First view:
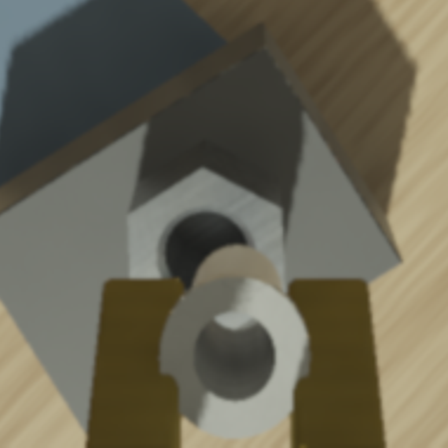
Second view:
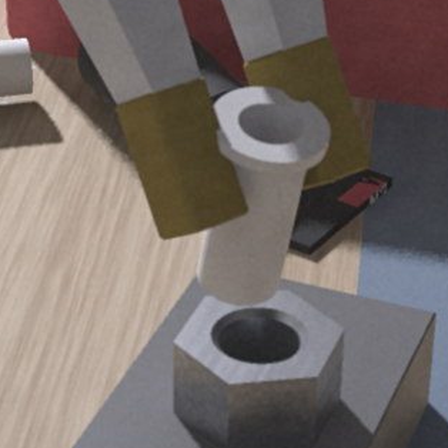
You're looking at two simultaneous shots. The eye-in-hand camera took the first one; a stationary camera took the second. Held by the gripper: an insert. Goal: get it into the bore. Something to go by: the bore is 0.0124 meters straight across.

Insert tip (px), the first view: [237, 293]
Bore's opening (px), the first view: [206, 256]
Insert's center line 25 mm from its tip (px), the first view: [235, 347]
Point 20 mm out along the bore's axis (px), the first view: [202, 322]
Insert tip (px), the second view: [238, 276]
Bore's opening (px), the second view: [259, 335]
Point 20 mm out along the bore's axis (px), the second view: [263, 221]
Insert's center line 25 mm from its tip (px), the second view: [266, 143]
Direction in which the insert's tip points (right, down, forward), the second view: [-0.14, 0.76, 0.63]
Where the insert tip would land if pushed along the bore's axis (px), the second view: [236, 346]
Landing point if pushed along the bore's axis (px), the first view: [237, 254]
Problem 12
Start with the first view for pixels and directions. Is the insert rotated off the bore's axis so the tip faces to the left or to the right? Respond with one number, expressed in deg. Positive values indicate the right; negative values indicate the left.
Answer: 1.1
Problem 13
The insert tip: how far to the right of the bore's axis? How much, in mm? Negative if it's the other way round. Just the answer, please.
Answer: 4.5
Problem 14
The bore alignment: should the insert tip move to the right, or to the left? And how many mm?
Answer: Left, 4.5 mm
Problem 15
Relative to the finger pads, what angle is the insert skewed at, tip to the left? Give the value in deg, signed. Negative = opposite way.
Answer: -0.8
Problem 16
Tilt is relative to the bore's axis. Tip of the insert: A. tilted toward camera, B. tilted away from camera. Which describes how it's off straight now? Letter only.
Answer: B
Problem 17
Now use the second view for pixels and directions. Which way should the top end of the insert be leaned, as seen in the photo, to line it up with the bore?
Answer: Left
